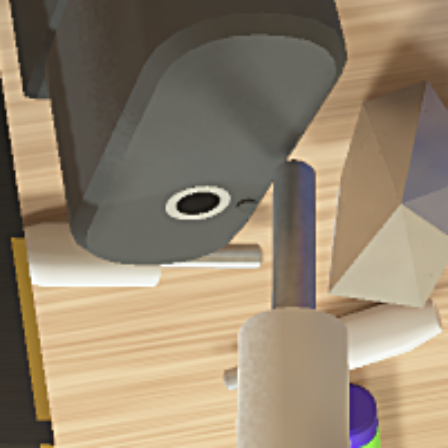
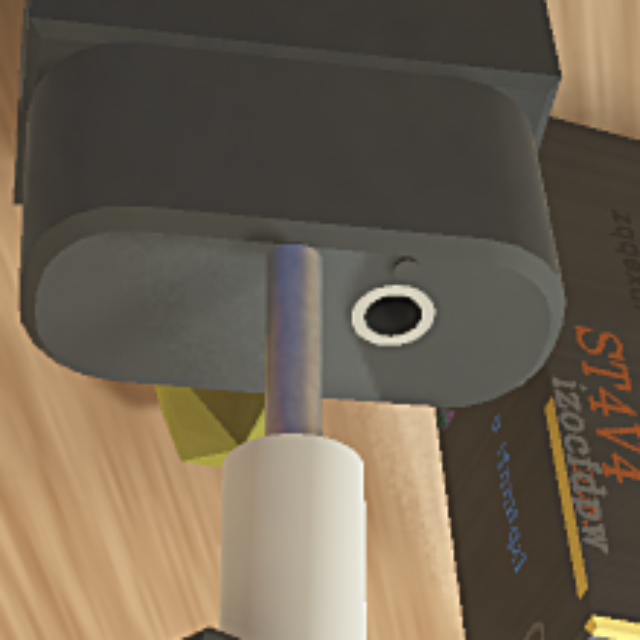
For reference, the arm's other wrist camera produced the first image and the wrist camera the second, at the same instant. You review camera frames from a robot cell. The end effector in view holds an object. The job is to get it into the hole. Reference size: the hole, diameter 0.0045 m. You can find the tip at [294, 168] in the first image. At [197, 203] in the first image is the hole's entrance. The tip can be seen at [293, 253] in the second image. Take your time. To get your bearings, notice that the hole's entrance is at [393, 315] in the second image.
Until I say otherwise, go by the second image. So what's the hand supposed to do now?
Swing the object's rear end 4.2° right and 11.6° towards the camera, pivoting on its tip. Shift the object 7 mm right and 9 mm away from the camera. Then push it straight in.
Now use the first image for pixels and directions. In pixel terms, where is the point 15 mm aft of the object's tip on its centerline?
[293, 305]
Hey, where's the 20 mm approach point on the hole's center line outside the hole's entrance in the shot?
[234, 390]
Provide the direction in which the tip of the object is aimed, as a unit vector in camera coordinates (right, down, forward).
[-0.01, -0.88, 0.47]
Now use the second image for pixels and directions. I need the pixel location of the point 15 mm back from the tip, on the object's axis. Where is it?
[293, 431]
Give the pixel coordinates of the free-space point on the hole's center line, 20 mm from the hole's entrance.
[416, 516]
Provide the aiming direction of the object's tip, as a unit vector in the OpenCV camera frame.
[-0.01, -0.88, 0.47]
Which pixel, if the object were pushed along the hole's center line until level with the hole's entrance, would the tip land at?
[293, 240]
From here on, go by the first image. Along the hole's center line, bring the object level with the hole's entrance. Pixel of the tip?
[291, 155]
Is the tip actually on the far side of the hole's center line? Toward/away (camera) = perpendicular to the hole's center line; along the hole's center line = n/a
no
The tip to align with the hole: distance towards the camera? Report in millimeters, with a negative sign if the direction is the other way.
-5
